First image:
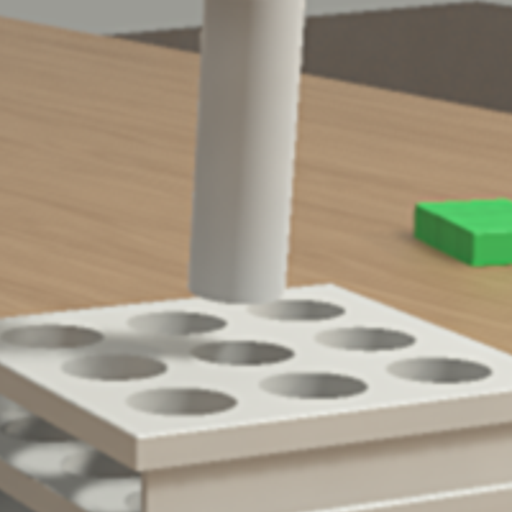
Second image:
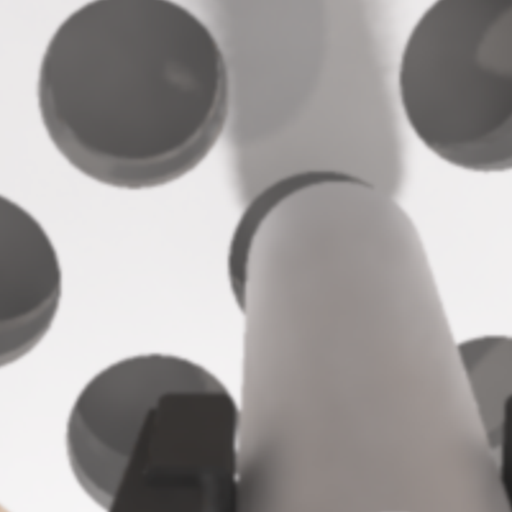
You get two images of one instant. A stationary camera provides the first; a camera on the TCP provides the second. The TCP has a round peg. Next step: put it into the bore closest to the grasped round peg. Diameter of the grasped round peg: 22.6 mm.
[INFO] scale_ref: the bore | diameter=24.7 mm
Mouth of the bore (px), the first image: (242, 353)
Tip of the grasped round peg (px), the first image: (236, 289)
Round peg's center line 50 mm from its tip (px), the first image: (249, 79)
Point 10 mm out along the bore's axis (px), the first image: (243, 311)
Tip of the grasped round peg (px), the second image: (336, 270)
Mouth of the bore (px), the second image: (319, 263)
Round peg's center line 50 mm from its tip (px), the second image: (354, 404)
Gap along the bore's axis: 15 mm
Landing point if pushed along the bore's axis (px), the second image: (324, 249)
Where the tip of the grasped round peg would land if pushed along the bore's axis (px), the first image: (235, 351)
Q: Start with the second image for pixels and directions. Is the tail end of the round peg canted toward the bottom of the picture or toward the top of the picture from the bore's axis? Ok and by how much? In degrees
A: Down, 4.1°
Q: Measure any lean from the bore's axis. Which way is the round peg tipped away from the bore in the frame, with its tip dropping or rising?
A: rising
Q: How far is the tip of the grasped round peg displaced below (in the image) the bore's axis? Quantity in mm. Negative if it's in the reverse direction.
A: -2
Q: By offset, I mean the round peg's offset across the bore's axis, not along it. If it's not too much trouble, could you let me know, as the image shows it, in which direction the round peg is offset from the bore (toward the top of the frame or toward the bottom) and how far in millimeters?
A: Toward the top of the frame, 2 mm
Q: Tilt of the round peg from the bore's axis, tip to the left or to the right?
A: Right
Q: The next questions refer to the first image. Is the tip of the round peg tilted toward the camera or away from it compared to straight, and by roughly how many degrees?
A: Away from the camera, 5.5°
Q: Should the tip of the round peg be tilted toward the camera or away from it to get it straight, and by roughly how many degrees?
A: Toward the camera, 5.5°
